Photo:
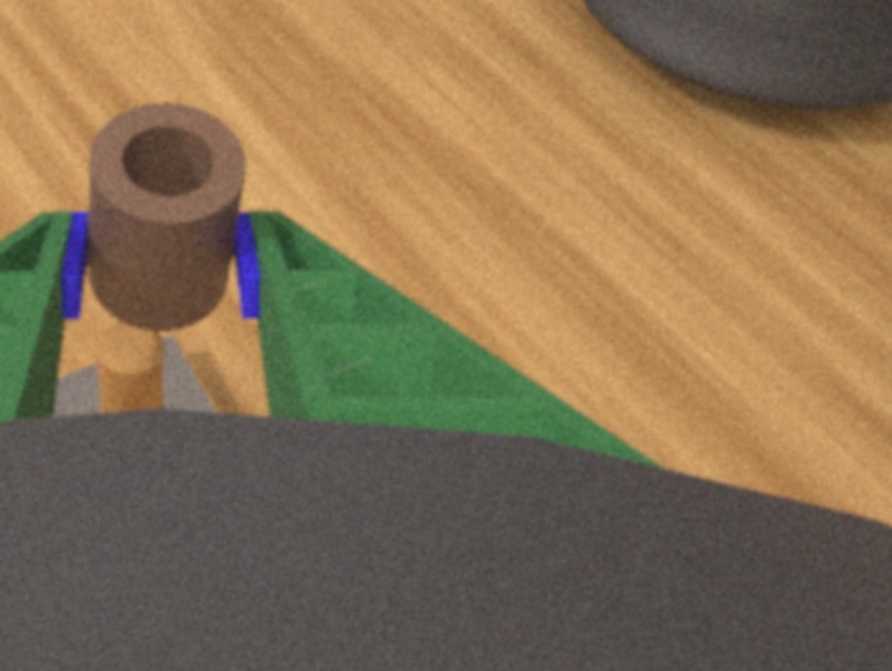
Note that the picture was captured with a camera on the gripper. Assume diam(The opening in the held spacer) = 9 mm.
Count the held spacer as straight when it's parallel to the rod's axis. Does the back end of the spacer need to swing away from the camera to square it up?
Yes
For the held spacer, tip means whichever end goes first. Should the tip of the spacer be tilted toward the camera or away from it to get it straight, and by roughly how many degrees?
Toward the camera, 3°
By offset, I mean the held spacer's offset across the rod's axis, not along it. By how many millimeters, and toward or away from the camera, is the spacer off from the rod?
6.9 mm toward the camera.
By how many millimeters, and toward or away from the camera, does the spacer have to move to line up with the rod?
6.9 mm away from the camera.
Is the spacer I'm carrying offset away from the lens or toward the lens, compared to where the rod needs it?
It's offset toward the lens.
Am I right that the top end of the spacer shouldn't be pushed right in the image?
Yes
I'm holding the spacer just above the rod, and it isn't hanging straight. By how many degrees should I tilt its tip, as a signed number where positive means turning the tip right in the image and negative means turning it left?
3°
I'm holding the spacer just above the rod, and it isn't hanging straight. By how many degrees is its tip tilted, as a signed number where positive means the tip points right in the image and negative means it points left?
-3°
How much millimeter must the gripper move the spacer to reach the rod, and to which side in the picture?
3.3 mm to the left
